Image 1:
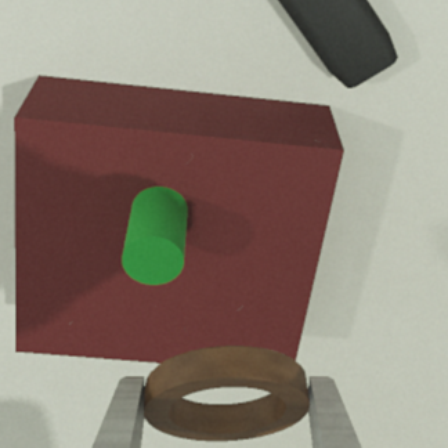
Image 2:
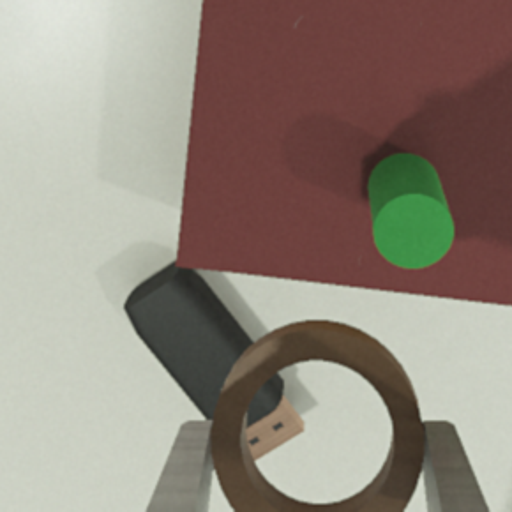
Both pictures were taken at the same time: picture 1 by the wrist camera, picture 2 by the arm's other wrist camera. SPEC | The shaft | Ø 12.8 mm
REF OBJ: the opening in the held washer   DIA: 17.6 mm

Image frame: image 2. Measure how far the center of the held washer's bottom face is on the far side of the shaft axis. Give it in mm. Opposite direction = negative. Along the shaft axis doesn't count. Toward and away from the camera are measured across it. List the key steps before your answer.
Image 2: leading end at [318, 425], shaft at [413, 231]
Image 1: leading end at [226, 381], shaft at [152, 261]
Let g be the gap along the axis, d the offset away from image 2's camera, and s the offset to the right in image 2
s ≈ -15.4 mm
In image 2 it looks 19.6 mm out along the axis: 0.47 g + 0.88 d + 0.11 s = 19.6
In image 1 it looks 16.1 mm out along the axis: 0.68 g - 0.71 d + 0.18 s = 16.1
Solving: g = 34.0 mm, d = 6.0 mm
Final answer: +6.0
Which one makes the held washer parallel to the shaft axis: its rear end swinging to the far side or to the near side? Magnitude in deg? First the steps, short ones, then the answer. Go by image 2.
If it were straight, the held washer would be seen about 39° from end-on
It's seen about 22° from end-on
Its rear end leans 39 - 22 = 17° to the near side, so its leading end points to the far side
Final answer: 17° to the far side
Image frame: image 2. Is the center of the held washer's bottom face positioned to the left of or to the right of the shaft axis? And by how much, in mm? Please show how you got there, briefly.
Leading end at [318, 425], shaft at [413, 231]
Gap along the axis ≈ 34.0 mm
Pushed straight on, it lands at [320, 273]
Its miss has a component of 96.2 px left
Scale that way ≈ 6.23 px/mm
Offset = 96.2 / 6.23 = 15.4 mm
Final answer: 15.4 mm left
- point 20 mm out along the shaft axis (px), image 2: [429, 302]
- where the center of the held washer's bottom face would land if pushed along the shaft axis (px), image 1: [224, 231]
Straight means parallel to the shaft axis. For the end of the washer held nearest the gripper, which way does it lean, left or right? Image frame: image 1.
right
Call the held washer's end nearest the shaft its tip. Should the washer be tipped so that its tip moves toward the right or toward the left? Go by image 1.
Its tip should move toward the right.
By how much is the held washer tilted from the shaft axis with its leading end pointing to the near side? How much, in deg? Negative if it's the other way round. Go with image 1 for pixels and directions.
+17
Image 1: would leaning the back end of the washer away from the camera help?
no
